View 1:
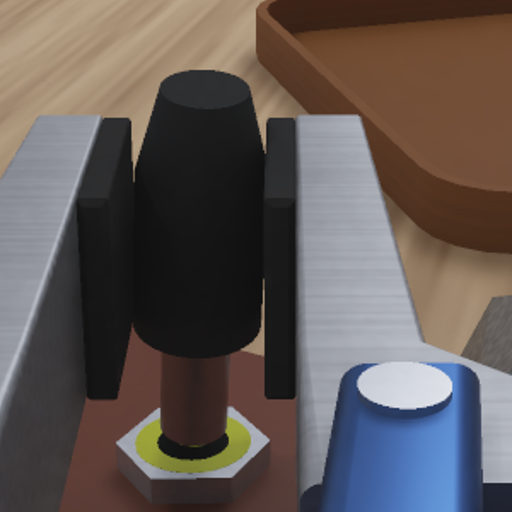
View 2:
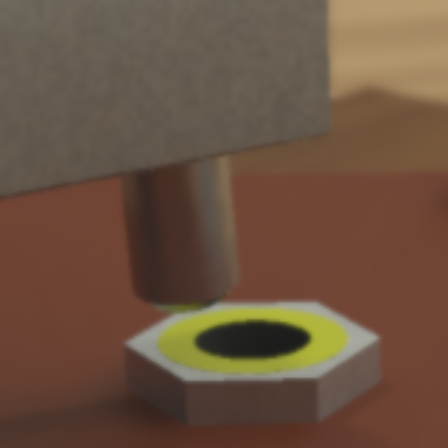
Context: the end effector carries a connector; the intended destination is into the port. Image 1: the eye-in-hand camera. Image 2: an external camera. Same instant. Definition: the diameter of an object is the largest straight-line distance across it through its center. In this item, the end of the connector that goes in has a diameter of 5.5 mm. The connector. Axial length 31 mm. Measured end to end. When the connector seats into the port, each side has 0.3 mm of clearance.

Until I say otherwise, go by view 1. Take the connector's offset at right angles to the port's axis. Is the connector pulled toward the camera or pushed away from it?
pulled
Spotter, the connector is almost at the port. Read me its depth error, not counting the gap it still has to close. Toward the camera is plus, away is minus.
+3.9 mm
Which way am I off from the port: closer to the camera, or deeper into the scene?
Closer to the camera.
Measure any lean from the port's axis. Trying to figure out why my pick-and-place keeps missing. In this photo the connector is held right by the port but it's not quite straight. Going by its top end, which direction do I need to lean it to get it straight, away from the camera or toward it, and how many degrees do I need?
Away from the camera, 7°
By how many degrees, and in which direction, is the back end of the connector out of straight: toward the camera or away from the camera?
7°, toward the camera
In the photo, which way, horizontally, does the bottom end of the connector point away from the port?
Left
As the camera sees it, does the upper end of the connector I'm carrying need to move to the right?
No
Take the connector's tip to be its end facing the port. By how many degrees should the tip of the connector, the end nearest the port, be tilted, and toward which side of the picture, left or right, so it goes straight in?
3° to the right
